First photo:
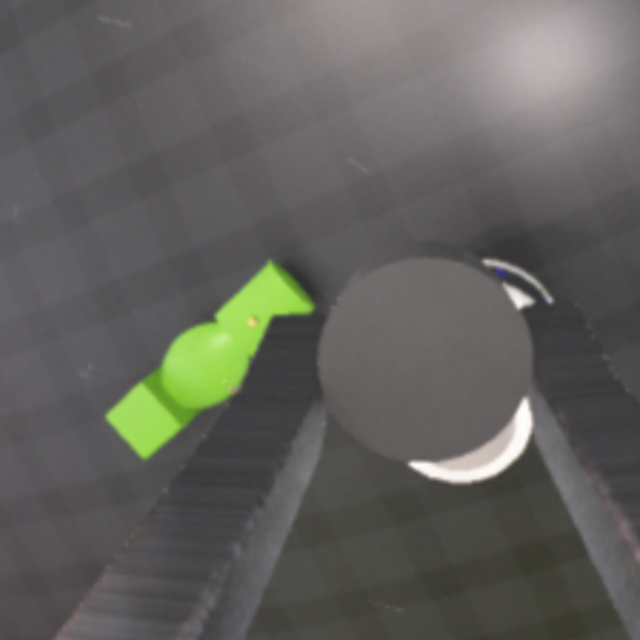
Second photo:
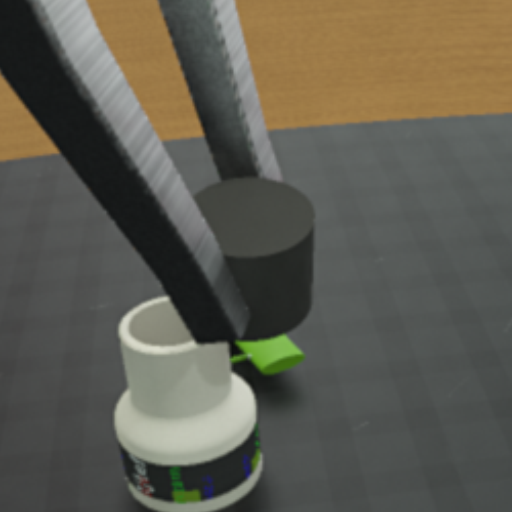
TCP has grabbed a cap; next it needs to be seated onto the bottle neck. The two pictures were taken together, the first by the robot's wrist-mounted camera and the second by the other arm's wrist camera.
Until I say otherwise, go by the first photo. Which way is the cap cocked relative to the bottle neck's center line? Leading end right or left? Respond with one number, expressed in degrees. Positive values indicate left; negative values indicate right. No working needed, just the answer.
6

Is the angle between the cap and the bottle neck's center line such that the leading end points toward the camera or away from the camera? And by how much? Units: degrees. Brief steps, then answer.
Leading end at (424, 327)
20 mm back along its center line: (425, 355)
If it were straight, that would be at (403, 369)
The difference has a component of 20.3 px toward the camera
At about 6.36 px/mm, that's 20.3 / 6.36 = 3.2 mm
Its rear end leans asin(3.2 / 20) = 9° that way, so its leading end points away from the camera
=> 9° away

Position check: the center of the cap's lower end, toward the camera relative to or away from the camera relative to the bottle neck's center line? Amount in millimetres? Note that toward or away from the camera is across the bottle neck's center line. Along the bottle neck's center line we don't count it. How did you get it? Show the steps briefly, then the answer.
The first photo: leading end at (424, 327), bottle neck at (457, 419)
The second photo: leading end at (250, 299), bottle neck at (171, 322)
Let g be the gap along the axis, d the offset away from the first photo's camera, and s the offset to the right in the first photo
s ≈ -10.8 mm
In the first photo it looks -13.4 mm out along the axis: 0.43 g + 0.9 d + 0.07 s = -13.4
In the second photo it looks 2.5 mm out along the axis: 0.85 g + 0.37 d - 0.36 s = 2.5
Solving: g = 5.7 mm, d = -16.8 mm
=> 16.8 mm toward
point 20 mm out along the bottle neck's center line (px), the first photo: (442, 470)
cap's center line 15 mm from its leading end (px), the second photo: (249, 250)
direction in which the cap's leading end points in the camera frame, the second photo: [-0.07, 0.69, 0.72]
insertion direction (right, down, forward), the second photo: [0.01, 0.81, 0.59]
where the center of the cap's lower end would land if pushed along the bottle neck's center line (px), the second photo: (252, 319)
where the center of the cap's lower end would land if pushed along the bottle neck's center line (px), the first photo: (429, 317)
